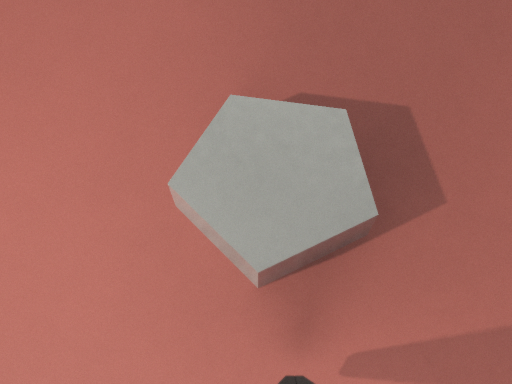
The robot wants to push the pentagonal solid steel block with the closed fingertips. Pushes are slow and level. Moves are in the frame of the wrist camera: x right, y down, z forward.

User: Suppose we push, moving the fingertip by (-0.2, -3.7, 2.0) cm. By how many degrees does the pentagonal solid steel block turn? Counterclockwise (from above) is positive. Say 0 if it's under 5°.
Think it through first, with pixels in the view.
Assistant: The push goes from (294, 383) to (282, 241).
In the view, it goes mostly up.
The center of mass is at (275, 181).
The push's line passes through the center of mass.
Pushing up, through the center of mass, slides it with almost no turn.
Answer: 0
